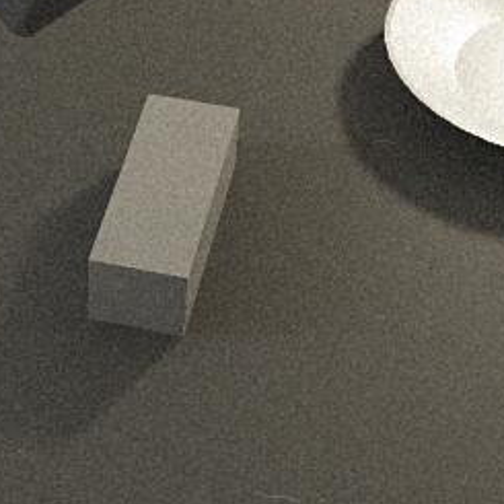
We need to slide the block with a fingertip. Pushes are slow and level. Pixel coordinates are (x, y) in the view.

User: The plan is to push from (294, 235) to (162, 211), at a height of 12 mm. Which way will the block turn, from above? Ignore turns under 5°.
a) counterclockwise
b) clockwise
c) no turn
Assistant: a
